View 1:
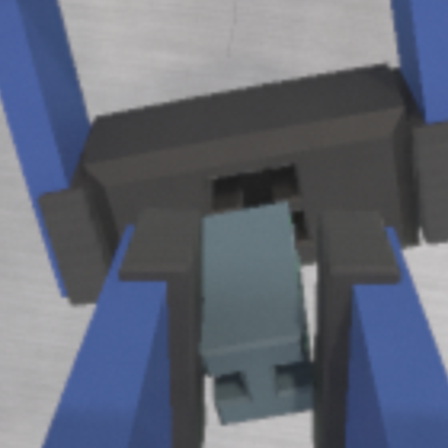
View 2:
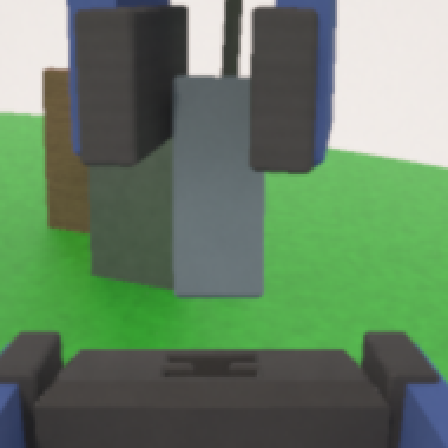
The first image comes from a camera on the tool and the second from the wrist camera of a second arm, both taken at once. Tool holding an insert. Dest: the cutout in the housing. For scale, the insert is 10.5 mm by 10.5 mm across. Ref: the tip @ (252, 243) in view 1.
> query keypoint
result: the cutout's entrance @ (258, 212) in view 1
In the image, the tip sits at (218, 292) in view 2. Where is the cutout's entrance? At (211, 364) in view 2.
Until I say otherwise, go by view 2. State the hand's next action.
Shift the insert 0.8 mm left and 1.7 mm away from the camera. Then push it straight in.
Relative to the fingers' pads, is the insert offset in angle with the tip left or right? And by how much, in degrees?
Right, 2°
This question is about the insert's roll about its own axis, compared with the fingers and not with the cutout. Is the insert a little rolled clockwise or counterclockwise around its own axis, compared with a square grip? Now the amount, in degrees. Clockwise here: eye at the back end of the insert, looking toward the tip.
Counterclockwise, 11°
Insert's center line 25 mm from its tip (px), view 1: (260, 378)
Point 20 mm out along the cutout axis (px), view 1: (264, 303)
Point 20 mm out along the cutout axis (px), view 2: (211, 207)
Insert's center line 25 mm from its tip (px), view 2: (218, 89)
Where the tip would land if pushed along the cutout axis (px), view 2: (217, 367)
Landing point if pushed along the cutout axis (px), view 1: (249, 203)
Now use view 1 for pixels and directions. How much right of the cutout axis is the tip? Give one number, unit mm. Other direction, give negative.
-1.0
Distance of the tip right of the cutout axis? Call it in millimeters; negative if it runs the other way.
-1.0
